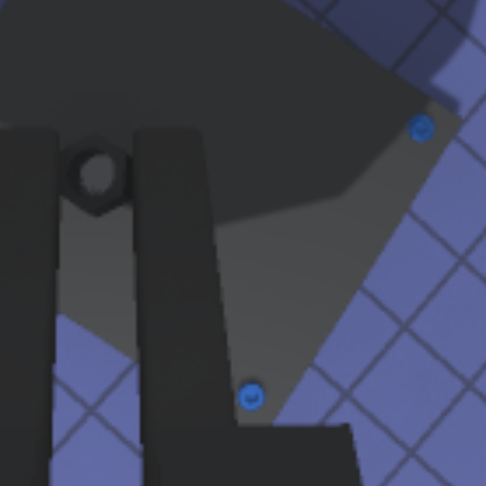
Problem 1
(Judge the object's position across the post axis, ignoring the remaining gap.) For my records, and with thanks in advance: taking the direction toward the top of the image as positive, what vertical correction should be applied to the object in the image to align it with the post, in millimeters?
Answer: +3 mm

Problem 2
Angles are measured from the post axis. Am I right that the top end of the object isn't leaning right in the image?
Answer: Yes

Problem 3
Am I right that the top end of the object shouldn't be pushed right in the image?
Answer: No

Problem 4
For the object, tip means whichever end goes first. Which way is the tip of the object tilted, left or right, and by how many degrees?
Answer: Right, 18 degrees
